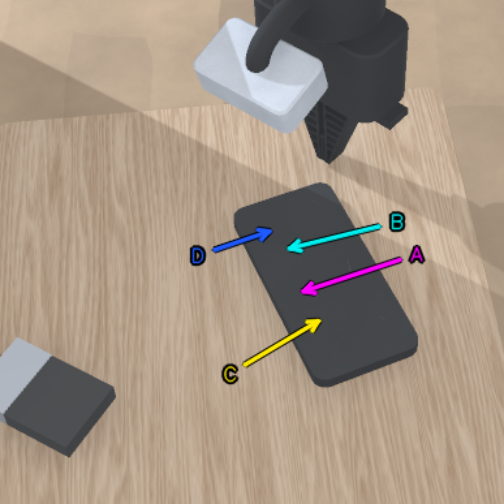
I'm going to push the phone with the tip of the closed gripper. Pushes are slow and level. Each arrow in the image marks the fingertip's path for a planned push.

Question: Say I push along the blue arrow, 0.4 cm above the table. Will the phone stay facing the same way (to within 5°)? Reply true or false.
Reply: false
